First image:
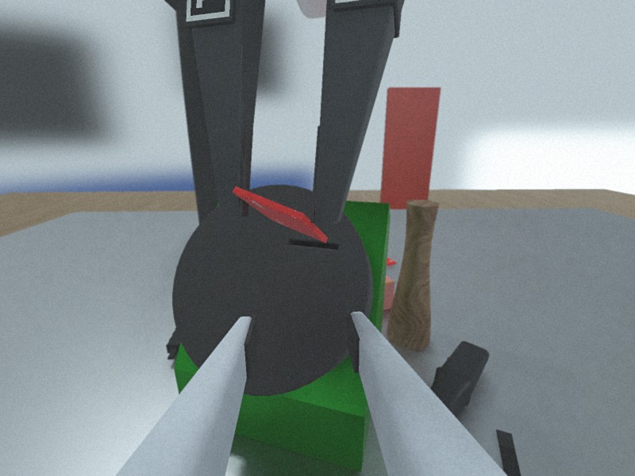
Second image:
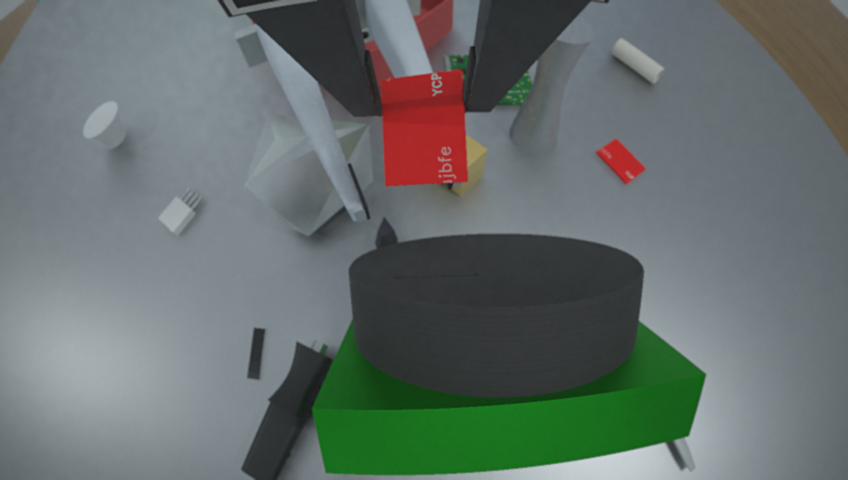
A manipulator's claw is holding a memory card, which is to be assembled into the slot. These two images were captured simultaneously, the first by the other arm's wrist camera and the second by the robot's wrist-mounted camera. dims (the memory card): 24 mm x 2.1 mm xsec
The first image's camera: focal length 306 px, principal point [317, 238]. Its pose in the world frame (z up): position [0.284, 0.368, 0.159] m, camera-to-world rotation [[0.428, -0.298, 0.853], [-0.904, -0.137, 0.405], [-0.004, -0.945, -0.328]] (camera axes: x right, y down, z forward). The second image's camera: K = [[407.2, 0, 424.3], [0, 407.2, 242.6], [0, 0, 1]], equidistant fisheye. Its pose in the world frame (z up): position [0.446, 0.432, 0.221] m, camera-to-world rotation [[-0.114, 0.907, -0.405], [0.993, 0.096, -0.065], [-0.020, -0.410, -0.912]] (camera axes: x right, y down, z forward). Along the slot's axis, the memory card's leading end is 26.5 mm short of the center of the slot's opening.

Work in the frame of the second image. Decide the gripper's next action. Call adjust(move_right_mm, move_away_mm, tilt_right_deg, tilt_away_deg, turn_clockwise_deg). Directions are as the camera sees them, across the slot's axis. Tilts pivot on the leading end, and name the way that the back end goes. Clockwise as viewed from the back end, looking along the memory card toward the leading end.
adjust(1.9, -1.0, 1, -4, -17)

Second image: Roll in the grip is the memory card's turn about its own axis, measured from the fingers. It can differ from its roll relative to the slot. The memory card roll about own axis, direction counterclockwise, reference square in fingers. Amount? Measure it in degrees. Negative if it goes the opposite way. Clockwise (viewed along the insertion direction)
-17
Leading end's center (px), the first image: [299, 229]
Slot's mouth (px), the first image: [312, 244]
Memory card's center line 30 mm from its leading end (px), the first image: [269, 204]
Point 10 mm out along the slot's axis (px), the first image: [307, 238]
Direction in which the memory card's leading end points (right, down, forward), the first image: [0.25, 0.21, 0.95]
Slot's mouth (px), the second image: [435, 275]
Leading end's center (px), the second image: [425, 184]
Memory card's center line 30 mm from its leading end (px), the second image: [421, 81]
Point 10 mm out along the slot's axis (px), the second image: [434, 241]
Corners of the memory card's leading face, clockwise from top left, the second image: [385, 186], [466, 182], [468, 182], [387, 186]
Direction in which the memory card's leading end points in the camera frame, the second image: [0.05, 0.99, 0.12]
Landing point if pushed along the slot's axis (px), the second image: [429, 274]
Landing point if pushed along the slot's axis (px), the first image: [316, 246]

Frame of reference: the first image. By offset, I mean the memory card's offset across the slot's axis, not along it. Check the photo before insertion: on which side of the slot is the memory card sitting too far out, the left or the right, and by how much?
The right, 1.7 mm

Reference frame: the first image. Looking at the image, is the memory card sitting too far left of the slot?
No
